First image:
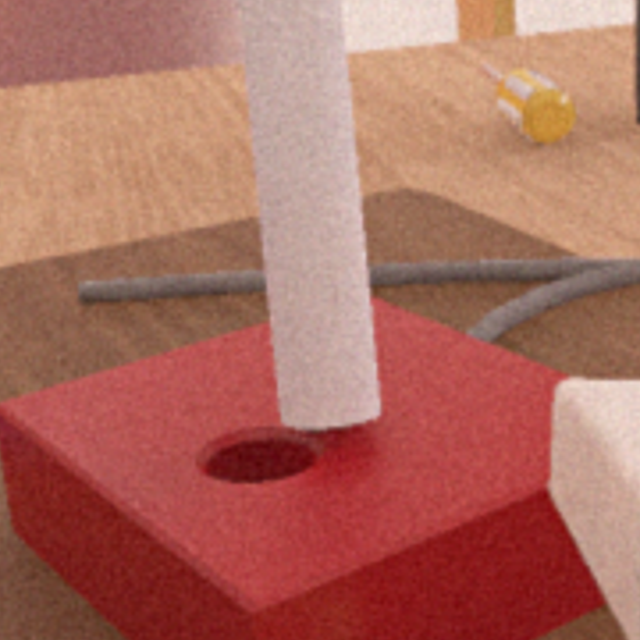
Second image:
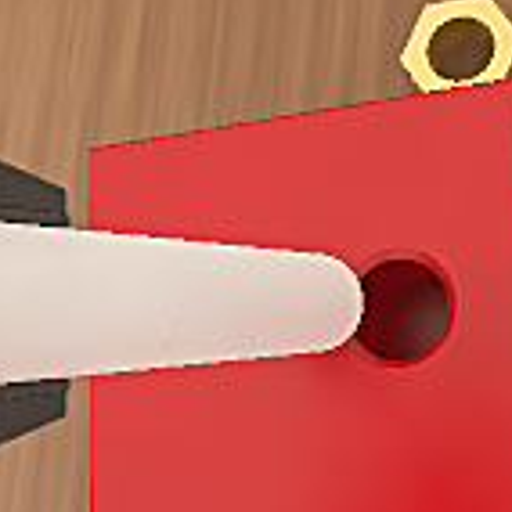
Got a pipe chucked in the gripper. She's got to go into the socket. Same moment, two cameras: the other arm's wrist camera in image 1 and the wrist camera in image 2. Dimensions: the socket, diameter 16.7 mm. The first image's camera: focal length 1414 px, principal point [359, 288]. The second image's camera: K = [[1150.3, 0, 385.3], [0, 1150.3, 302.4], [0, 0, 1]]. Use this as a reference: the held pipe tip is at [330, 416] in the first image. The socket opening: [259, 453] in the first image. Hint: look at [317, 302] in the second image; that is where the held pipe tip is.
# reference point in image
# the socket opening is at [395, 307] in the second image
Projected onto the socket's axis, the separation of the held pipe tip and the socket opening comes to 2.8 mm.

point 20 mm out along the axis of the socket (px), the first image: [247, 329]
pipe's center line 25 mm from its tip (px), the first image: [314, 255]
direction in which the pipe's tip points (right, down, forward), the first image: [0.10, 0.99, 0.11]
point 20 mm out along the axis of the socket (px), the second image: [361, 278]
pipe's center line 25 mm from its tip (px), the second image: [246, 302]
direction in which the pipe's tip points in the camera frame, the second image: [0.34, 0.00, 0.94]
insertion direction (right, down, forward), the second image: [0.26, 0.21, 0.94]
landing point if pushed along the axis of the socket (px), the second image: [322, 306]
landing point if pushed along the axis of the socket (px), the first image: [332, 432]

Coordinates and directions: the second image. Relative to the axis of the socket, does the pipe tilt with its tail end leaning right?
no

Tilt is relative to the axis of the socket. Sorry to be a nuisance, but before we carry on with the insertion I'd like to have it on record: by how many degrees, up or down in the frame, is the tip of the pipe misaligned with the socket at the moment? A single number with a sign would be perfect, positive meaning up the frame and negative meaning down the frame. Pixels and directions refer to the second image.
+12°

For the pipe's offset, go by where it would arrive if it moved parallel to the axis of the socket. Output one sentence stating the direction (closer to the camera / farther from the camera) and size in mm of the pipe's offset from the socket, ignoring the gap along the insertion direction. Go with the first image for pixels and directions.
The pipe is 4.8 mm farther from the camera.

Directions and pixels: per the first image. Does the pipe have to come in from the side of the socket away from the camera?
Yes

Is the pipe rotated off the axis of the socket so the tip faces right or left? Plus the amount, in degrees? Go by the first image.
1° right
